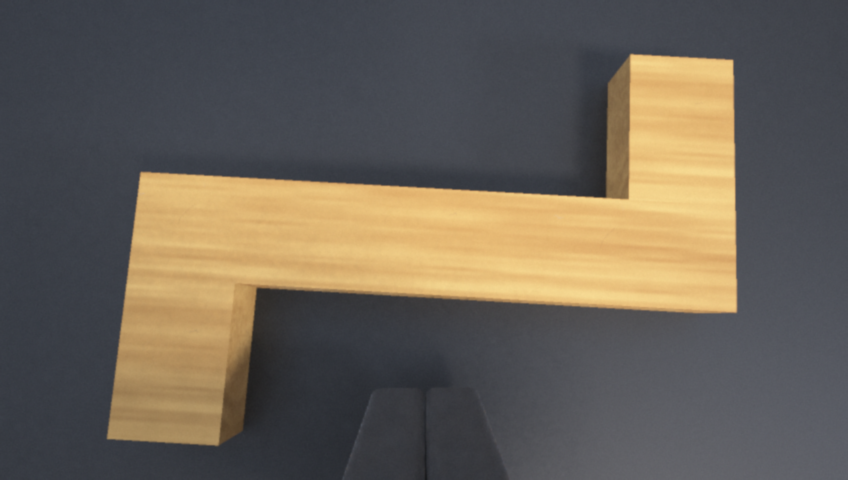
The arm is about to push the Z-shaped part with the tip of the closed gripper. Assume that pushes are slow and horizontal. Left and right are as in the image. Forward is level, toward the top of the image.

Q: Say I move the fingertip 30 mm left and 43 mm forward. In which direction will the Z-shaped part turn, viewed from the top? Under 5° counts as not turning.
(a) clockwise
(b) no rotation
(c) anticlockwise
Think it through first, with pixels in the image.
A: The push goes from [425, 449] to [234, 157].
In the image, it goes mostly up.
The center of mass is at [433, 245].
The push's line passes left of the center of mass.
Pushing up, left of the center of mass, turns it clockwise.
Answer: a

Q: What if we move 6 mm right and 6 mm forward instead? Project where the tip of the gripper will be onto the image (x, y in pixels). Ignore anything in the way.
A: [467, 409]

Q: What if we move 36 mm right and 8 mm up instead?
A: [704, 463]

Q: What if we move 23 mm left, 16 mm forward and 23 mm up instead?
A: [211, 348]
